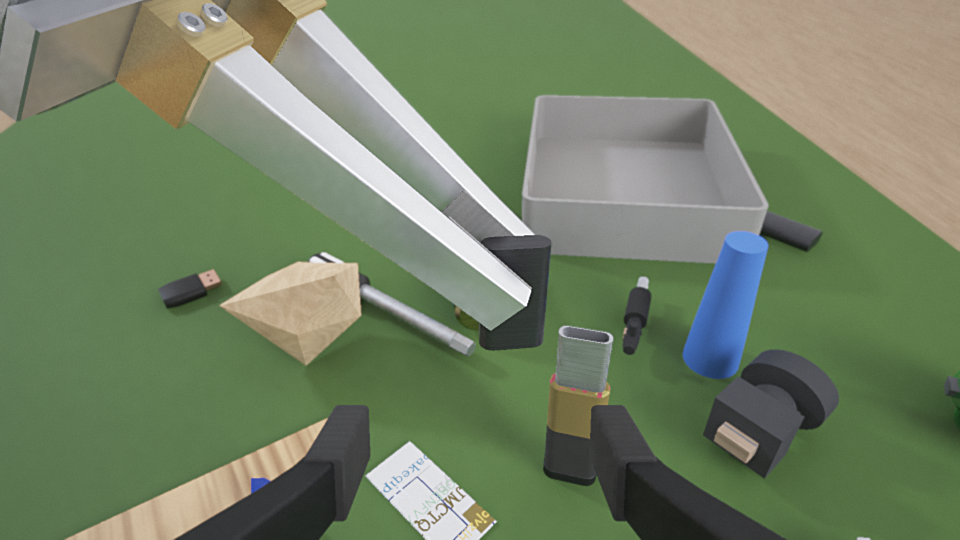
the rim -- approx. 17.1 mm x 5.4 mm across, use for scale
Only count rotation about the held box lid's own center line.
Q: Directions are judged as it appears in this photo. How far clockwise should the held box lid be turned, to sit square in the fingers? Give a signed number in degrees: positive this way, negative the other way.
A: 24

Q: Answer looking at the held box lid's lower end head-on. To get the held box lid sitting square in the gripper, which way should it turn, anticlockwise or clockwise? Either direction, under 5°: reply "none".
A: Anticlockwise
